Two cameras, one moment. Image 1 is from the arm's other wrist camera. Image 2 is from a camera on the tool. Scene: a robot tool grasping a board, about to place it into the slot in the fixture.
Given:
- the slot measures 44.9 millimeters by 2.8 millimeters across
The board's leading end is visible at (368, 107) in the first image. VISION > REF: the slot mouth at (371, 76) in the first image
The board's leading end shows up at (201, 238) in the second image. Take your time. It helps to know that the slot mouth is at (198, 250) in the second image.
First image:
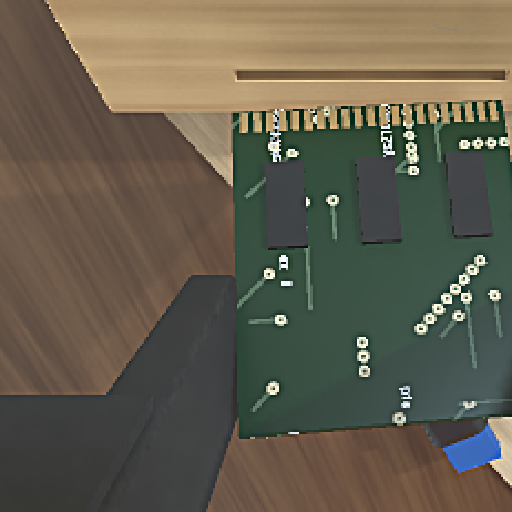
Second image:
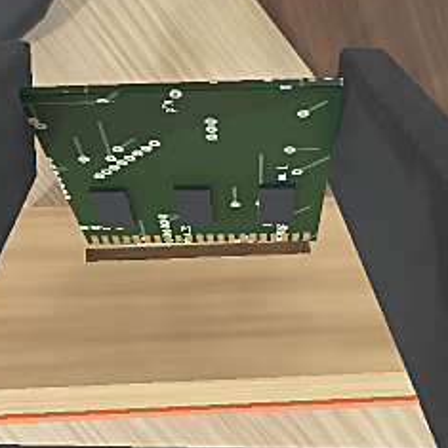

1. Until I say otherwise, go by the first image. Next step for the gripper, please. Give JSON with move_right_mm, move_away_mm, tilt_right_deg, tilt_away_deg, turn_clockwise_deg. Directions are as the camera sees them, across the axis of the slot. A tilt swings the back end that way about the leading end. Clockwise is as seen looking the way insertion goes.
{"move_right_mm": 0.4, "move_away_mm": 0.1, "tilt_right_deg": -5, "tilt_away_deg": 0, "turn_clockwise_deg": -3}
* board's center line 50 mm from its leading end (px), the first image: (395, 411)
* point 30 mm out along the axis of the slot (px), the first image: (369, 242)
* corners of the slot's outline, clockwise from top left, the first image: (233, 71), (508, 71), (506, 81), (236, 81)
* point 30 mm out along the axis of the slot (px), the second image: (203, 182)
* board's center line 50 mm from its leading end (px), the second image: (179, 94)
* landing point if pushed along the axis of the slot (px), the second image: (200, 250)
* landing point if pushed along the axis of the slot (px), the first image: (369, 75)
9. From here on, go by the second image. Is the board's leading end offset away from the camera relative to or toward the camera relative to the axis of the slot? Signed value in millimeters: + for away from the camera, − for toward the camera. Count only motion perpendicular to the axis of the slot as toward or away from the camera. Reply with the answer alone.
0
